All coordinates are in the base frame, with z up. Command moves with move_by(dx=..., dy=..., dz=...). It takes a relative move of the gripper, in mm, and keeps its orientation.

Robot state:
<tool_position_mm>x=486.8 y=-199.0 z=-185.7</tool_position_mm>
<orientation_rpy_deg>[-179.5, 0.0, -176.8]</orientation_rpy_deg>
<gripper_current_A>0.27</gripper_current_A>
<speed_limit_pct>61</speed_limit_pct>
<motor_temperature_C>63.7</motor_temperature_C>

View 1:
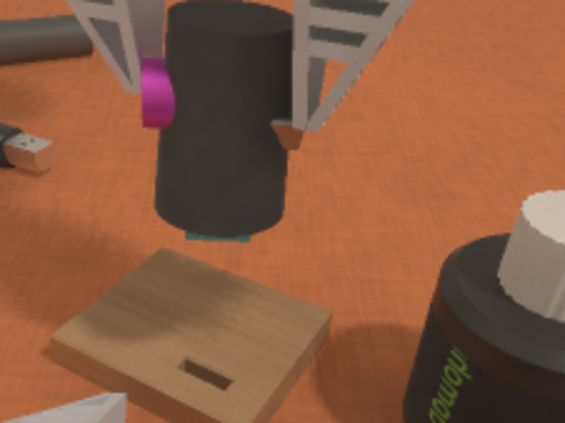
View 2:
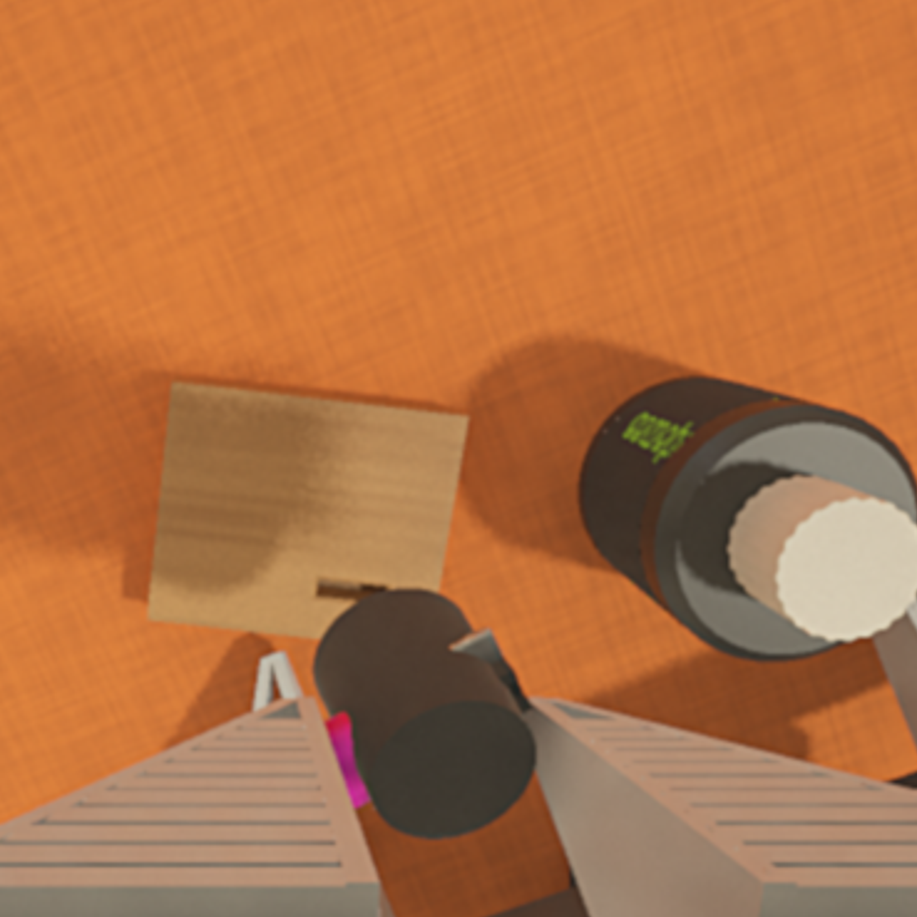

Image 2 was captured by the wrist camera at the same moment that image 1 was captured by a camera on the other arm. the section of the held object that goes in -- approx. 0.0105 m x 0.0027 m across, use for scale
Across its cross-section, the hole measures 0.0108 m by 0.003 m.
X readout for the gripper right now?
486.8

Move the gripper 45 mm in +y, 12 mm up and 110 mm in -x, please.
move_by(dx=-110.0, dy=45.0, dz=12.0)
